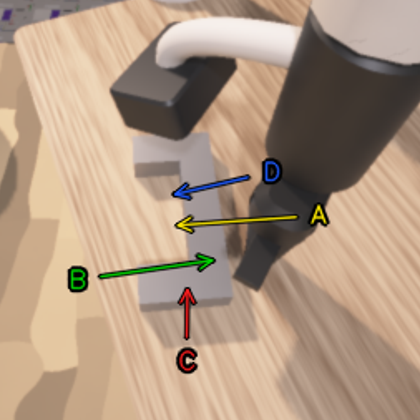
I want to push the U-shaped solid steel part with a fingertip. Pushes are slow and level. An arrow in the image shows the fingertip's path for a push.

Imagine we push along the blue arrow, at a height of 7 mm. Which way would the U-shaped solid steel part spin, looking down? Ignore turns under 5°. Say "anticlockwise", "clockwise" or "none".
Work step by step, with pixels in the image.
The push goes from [248, 177] to [175, 194].
In the image, it goes mostly left.
The center of mass is at [186, 214].
The push's line passes above the center of mass.
Pushing left, above the center of mass, turns it counterclockwise.
Answer: anticlockwise
